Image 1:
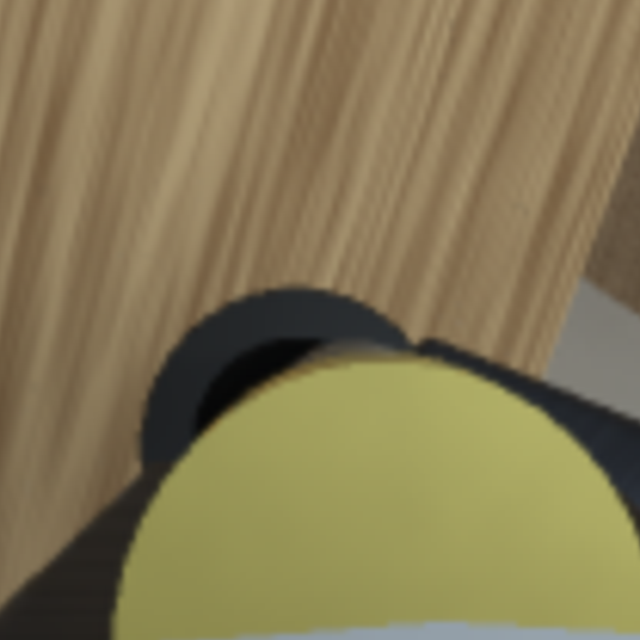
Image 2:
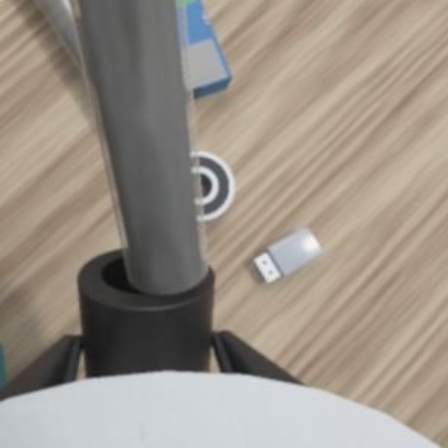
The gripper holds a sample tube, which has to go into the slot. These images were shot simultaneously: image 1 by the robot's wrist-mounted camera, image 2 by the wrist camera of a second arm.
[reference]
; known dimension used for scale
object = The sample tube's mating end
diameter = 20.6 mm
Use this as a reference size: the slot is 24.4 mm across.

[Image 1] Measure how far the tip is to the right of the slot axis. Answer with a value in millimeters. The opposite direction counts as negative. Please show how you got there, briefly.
Tip at (353, 428), slot at (294, 439)
Gap along the axis ≈ 2.0 mm
Pushed straight in, it lands at (353, 430)
Its miss has a component of 59.3 px right
Scale that way ≈ 8.35 px/mm
Offset = 59.3 / 8.35 = 7.1 mm
So: 7.1

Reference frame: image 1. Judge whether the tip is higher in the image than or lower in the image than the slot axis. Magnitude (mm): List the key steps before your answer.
Tip at (353, 428), slot at (294, 439)
Gap along the axis ≈ 2.0 mm
Pushed straight in, it lands at (353, 430)
Its miss has a component of 8.3 px toward the top of the picture
Scale that way ≈ 8.53 px/mm
Offset = 8.3 / 8.53 = 1.0 mm
So: higher, 1.0 mm

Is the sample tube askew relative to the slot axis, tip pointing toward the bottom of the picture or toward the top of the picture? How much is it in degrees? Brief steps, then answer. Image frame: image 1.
Tip at (353, 428)
50 mm back along its center line: (361, 476)
If it were straight, that would be at (360, 360)
The difference has a component of 114.1 px toward the bottom of the picture
At about 11.59 px/mm, that's 114.1 / 11.59 = 9.8 mm
Its rear end leans asin(9.8 / 50) = 11° that way, so its tip points toward the top of the picture
So: up, 11°
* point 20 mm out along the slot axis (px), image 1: (289, 417)
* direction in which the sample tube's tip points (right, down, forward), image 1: [-0.02, 0.15, 0.99]
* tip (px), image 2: (167, 272)
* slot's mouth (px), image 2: (145, 271)
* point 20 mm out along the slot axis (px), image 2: (144, 200)
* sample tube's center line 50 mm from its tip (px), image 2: (136, 64)
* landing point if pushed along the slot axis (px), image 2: (167, 279)
